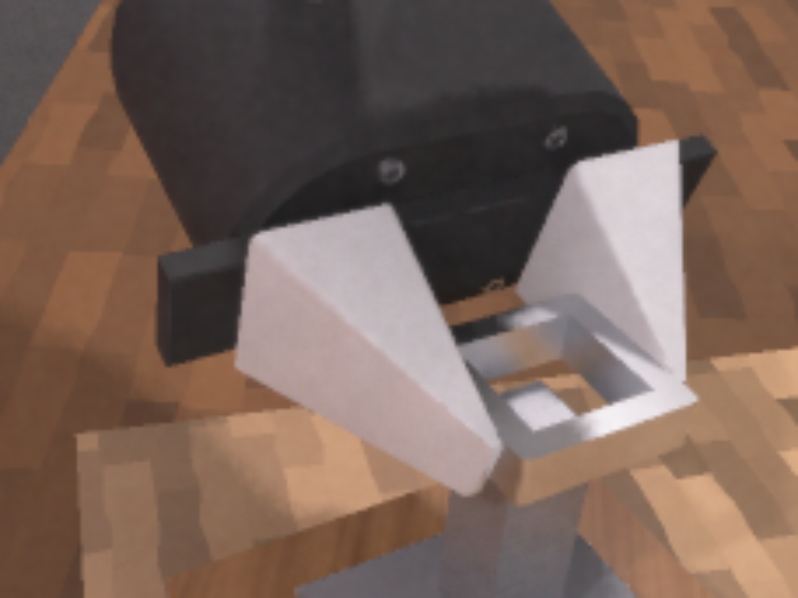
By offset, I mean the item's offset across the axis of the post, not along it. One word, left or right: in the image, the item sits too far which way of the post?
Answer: right
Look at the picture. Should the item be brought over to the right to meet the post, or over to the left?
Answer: left
